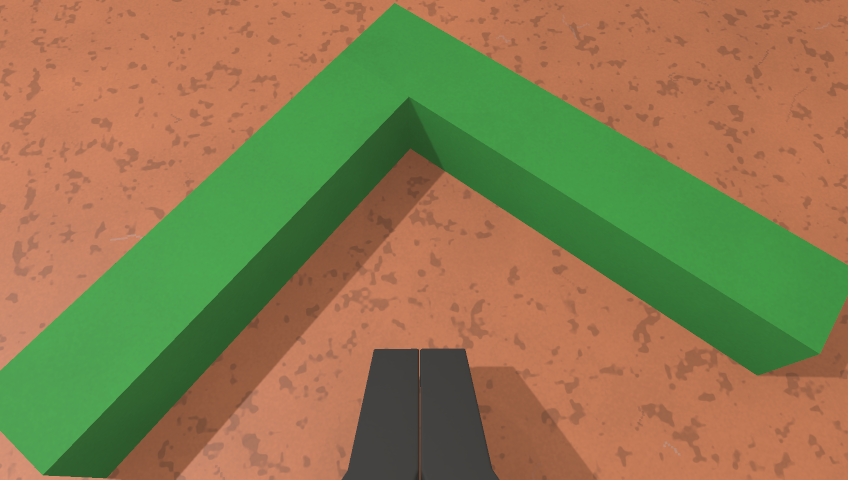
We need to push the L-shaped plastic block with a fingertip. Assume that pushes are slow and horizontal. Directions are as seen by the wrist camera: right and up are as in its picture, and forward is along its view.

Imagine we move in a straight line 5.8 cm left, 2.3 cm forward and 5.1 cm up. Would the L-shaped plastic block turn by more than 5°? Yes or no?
Yes
